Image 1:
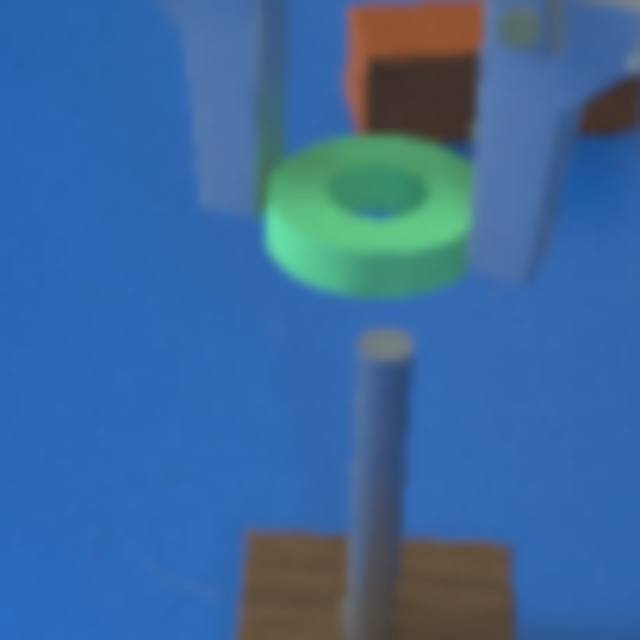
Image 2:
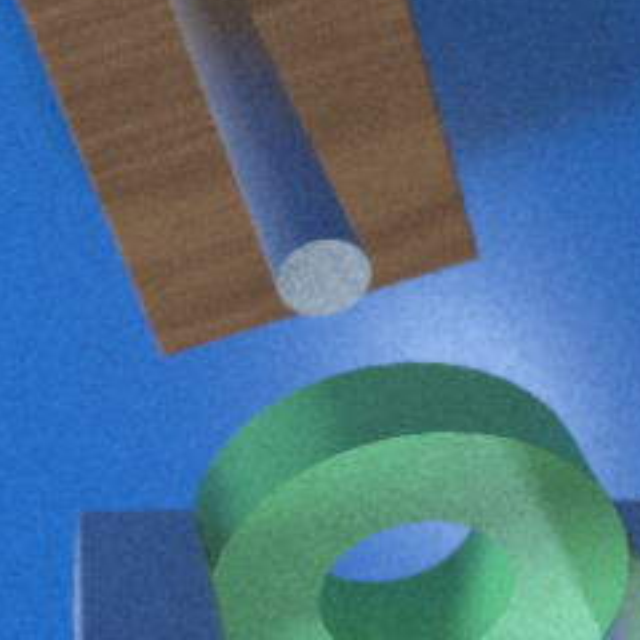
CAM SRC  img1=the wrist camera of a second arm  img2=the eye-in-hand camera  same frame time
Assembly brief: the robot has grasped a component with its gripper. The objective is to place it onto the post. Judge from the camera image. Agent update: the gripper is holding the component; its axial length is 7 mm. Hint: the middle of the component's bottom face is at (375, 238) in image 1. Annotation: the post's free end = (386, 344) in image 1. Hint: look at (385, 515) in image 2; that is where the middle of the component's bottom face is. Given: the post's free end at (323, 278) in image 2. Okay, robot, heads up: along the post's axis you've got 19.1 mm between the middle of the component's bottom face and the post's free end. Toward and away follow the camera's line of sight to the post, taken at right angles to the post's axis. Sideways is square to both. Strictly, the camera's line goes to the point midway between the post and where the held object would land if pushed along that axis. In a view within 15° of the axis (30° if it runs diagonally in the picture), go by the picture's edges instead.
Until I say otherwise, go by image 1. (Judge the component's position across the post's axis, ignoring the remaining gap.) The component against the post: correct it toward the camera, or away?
away
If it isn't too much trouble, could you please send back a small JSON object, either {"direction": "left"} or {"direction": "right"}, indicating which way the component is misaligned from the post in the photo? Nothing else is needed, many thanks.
{"direction": "left"}
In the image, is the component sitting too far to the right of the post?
No
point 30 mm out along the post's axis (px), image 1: (397, 140)
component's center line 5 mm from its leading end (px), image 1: (377, 203)
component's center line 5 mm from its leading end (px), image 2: (408, 574)
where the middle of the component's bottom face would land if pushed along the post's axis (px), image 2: (313, 331)
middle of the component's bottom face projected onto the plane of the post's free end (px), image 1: (369, 365)
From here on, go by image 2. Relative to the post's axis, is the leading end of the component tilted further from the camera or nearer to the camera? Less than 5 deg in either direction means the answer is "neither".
neither
